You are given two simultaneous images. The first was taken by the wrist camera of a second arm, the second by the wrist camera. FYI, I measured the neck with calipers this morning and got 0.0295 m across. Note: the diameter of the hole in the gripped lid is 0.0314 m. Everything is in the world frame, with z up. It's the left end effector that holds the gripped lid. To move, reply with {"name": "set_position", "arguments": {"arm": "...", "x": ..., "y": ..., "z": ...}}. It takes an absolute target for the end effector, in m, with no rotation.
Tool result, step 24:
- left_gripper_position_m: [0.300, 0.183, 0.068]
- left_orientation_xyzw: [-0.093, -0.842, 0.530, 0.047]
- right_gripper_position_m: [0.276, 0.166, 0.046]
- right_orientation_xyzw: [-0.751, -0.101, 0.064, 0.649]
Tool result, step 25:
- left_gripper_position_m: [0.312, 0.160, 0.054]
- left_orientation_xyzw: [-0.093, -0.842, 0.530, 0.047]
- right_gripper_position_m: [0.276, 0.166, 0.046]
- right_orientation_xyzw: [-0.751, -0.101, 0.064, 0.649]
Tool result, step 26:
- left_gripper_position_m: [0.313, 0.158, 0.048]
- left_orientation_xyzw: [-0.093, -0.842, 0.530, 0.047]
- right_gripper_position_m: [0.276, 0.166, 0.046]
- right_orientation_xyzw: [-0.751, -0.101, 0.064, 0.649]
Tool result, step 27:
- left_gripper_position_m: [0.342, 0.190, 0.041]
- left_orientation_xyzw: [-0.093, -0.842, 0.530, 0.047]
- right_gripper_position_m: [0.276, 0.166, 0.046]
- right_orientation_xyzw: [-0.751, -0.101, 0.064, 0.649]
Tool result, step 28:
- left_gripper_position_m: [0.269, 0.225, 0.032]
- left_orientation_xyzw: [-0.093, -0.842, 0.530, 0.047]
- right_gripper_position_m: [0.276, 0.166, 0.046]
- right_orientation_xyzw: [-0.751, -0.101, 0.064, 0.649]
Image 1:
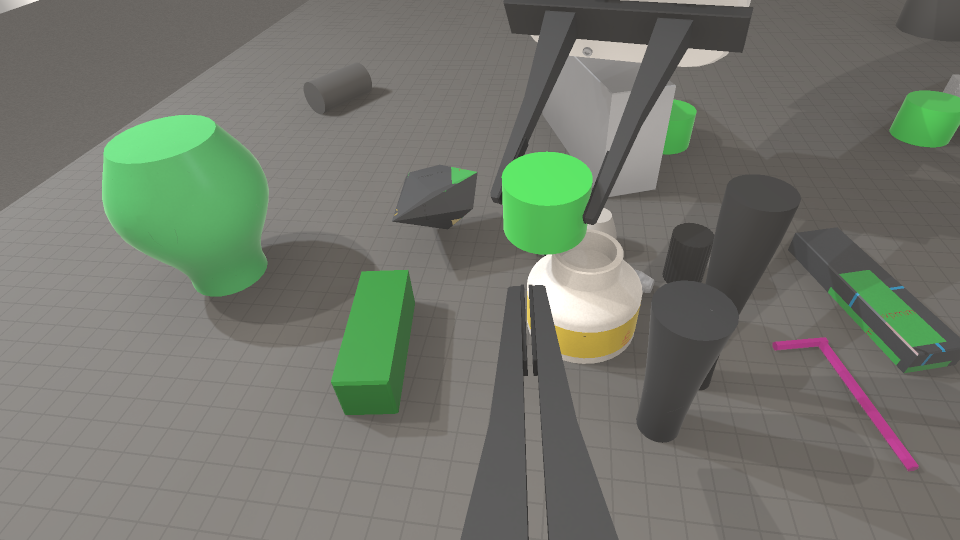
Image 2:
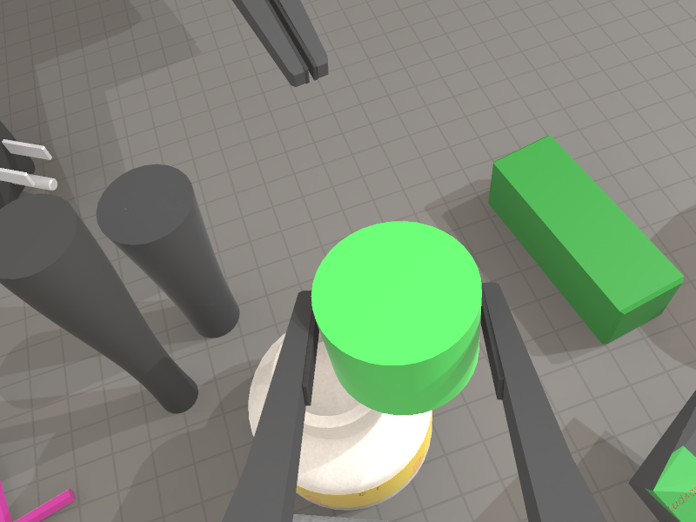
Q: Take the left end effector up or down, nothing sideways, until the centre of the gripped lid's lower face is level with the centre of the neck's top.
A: {"name": "set_position", "arguments": {"arm": "left", "x": 0.269, "y": 0.225, "z": 0.024}}

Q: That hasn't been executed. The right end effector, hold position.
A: {"name": "set_position", "arguments": {"arm": "right", "x": 0.276, "y": 0.166, "z": 0.046}}

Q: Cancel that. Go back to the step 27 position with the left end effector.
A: {"name": "set_position", "arguments": {"arm": "left", "x": 0.342, "y": 0.190, "z": 0.041}}
